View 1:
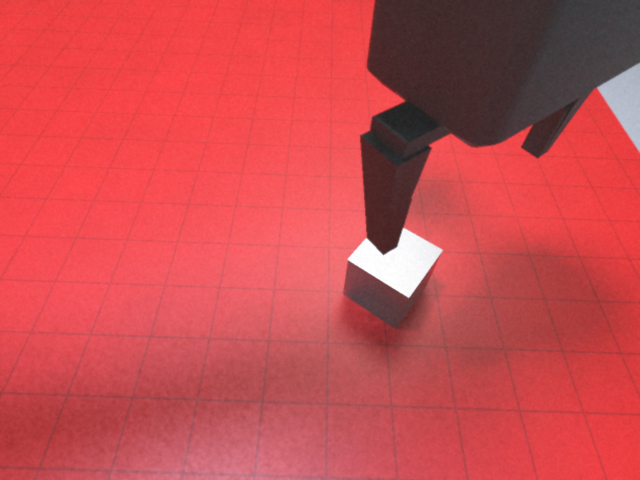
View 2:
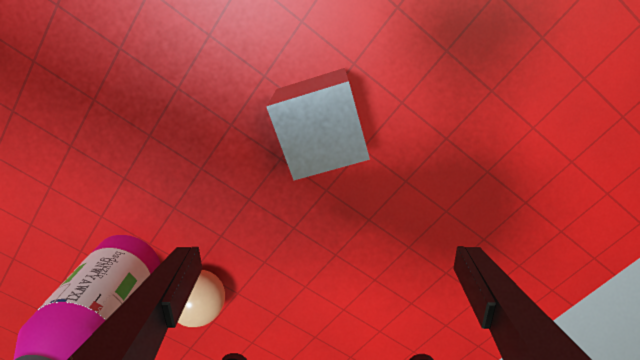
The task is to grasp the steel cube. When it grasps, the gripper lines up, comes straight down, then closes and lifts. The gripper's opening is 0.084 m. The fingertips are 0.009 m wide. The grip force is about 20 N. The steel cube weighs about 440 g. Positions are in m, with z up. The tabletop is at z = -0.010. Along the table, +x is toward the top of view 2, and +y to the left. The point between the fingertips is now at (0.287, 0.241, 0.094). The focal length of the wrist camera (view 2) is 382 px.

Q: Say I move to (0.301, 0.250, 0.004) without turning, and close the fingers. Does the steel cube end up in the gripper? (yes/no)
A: yes

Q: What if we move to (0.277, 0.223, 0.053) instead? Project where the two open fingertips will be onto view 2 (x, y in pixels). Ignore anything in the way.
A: (271, 219) and (462, 219)
